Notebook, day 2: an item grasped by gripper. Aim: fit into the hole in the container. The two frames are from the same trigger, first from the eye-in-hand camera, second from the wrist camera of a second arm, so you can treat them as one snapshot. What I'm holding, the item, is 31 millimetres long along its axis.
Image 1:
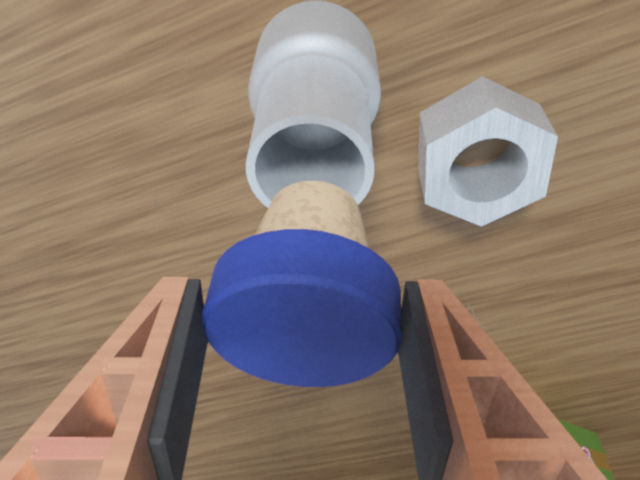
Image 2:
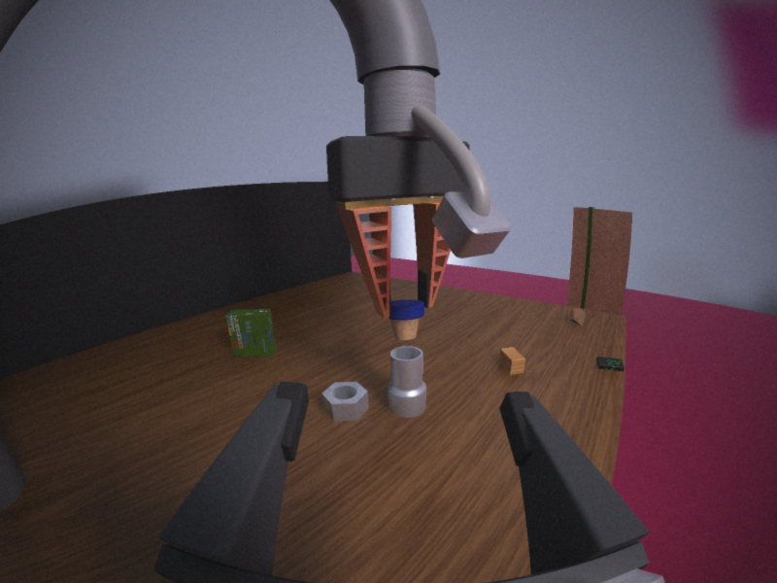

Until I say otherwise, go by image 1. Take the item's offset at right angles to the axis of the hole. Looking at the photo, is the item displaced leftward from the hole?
No
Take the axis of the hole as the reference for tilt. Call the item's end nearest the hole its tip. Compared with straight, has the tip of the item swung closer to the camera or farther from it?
closer
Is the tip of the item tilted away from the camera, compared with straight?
No
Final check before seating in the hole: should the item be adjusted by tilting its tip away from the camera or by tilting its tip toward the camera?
It should be adjusted by tilting its tip 7.0° away from the camera.
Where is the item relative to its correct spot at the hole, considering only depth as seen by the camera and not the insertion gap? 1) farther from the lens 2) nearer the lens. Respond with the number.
2
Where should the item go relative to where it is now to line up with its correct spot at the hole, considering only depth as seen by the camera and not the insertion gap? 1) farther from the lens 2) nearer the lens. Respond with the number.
1
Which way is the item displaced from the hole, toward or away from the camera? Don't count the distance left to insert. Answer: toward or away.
toward
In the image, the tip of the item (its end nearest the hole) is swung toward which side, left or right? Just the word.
right
